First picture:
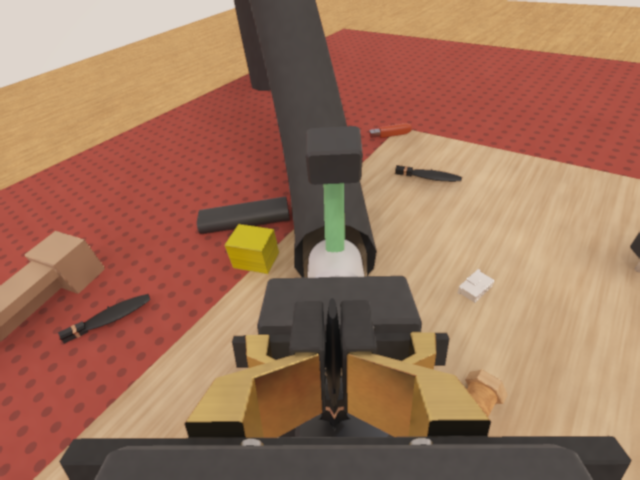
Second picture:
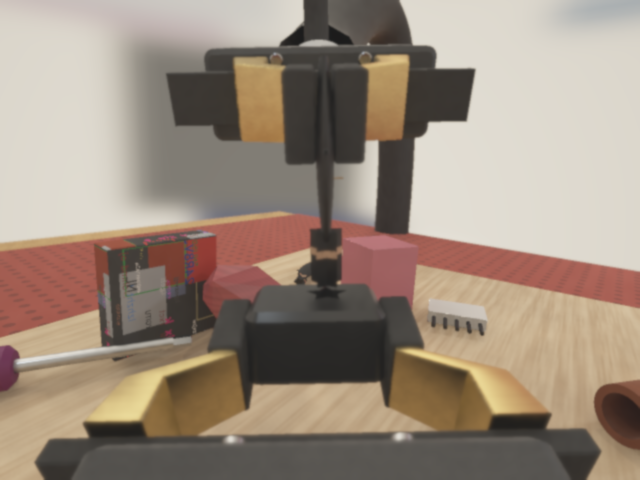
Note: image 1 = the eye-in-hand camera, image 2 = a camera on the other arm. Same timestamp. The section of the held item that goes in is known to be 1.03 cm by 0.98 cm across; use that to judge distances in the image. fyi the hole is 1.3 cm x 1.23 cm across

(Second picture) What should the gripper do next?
Tilt the held item's back end 5 degrees away from the viewer, pivoting on its leading end. Shift the held item 2.1 mm toward the viewer. Then push it straight in.
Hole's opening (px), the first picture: (334, 413)
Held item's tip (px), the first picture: (334, 416)
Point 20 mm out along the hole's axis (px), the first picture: (333, 393)
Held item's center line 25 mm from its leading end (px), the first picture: (333, 384)
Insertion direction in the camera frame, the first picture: [0.05, 0.72, 0.69]
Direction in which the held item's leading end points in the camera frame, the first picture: [0.04, 0.78, 0.62]
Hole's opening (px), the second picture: (326, 292)
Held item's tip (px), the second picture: (326, 282)
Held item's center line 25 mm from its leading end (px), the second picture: (325, 208)
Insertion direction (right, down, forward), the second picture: [0.02, 0.98, 0.18]
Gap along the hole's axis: 2.8 mm
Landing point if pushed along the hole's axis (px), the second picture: (326, 290)
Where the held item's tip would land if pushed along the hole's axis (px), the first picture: (334, 418)
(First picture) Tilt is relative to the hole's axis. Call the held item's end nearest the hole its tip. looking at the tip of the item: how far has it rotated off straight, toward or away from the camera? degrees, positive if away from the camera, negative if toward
-5°
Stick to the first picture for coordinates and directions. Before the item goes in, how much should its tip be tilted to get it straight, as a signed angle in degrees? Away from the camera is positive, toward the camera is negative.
+5°
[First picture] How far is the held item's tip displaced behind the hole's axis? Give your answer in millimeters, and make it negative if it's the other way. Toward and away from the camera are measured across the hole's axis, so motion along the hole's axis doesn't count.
-2.1
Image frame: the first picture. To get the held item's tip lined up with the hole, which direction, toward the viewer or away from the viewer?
Away
